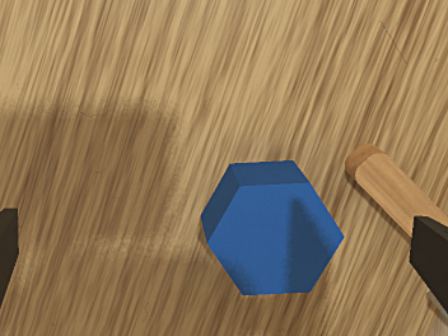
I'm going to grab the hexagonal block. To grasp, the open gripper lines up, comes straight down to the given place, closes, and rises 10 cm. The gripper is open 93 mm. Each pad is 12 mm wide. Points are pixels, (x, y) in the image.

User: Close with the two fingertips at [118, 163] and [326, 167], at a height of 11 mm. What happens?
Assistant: A finger catches its edge, and pushes it aside.
